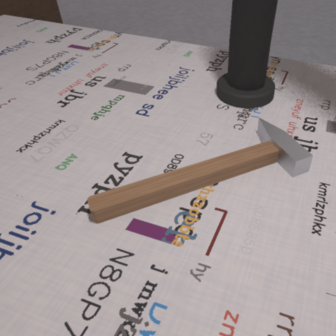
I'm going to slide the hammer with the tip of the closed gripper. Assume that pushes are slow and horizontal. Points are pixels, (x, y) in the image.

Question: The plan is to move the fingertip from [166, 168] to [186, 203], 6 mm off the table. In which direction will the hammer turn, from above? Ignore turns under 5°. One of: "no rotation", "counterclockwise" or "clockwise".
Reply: counterclockwise
